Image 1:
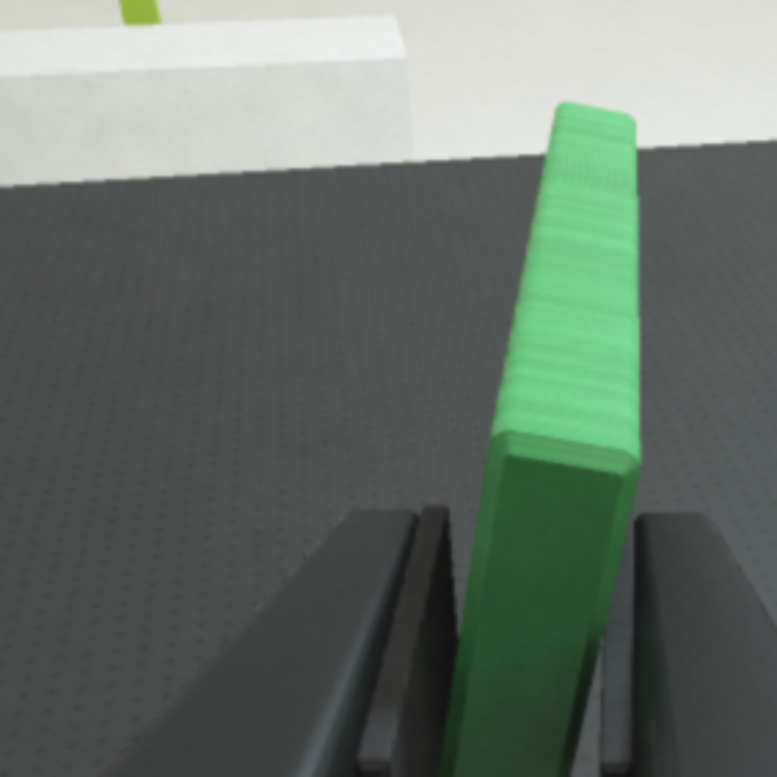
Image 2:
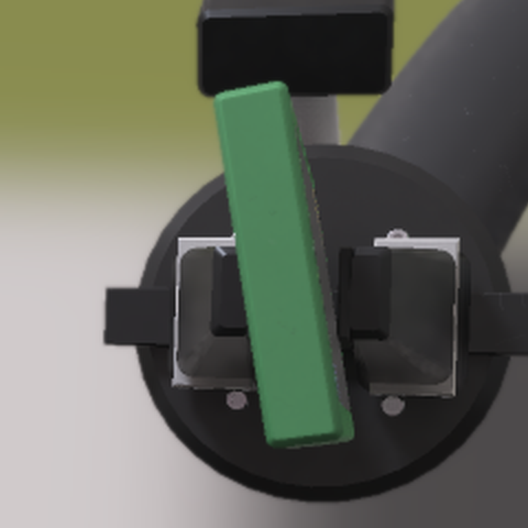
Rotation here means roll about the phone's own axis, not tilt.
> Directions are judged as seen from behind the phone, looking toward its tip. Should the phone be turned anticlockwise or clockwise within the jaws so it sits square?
anticlockwise
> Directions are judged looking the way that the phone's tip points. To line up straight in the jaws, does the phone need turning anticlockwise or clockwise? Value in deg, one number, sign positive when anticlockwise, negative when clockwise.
10
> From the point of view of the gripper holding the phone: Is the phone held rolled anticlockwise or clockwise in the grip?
clockwise
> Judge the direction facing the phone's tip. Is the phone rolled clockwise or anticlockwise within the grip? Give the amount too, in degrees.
10 degrees anticlockwise
